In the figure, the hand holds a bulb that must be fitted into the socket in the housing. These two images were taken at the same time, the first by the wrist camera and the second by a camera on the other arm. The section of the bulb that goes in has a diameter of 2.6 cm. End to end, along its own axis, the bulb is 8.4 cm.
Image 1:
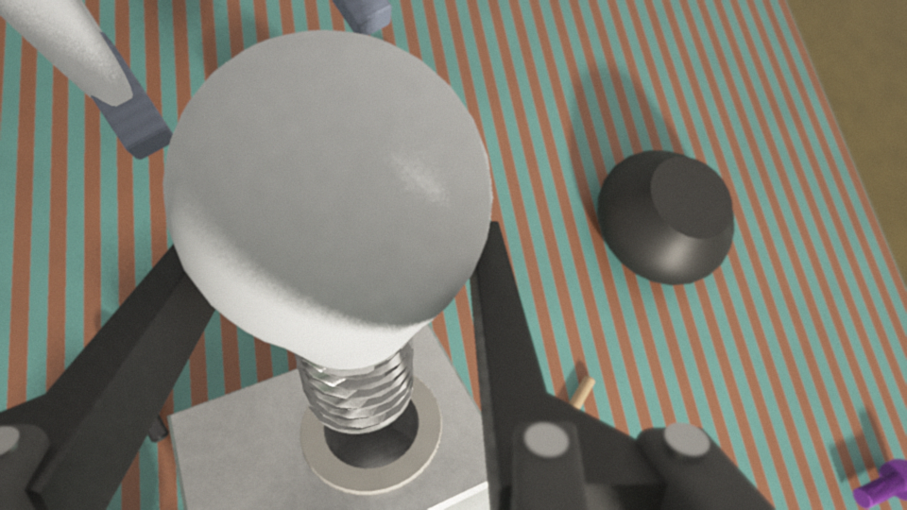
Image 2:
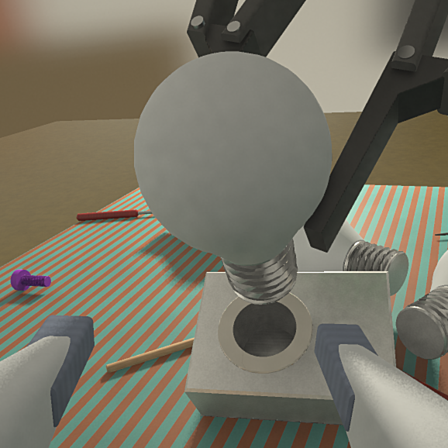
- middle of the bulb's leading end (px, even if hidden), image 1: (360, 387)
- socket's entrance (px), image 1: (371, 423)
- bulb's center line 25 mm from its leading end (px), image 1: (351, 320)
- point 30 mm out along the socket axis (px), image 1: (362, 361)
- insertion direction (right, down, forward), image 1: [-0.02, 0.70, 0.72]
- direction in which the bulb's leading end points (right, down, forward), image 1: [-0.04, 0.71, 0.71]
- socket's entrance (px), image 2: (264, 327)
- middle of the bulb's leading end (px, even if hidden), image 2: (263, 276)
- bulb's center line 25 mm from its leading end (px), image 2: (252, 234)
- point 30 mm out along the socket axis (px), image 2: (254, 288)
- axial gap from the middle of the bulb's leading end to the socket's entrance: 29 mm
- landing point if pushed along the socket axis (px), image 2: (272, 314)
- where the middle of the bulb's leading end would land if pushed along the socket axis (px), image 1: (369, 445)

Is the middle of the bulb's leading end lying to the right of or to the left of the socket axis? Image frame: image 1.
left

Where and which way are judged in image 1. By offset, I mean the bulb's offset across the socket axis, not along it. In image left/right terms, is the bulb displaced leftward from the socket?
Yes

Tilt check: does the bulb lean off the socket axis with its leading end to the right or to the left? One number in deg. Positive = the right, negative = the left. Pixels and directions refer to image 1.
-1.2

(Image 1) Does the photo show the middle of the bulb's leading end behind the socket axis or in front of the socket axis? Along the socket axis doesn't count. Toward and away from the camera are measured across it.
in front

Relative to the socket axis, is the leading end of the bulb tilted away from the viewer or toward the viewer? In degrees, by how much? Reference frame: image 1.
0.5° toward

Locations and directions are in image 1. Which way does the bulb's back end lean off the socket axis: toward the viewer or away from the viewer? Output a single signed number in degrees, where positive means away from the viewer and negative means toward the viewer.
0.5
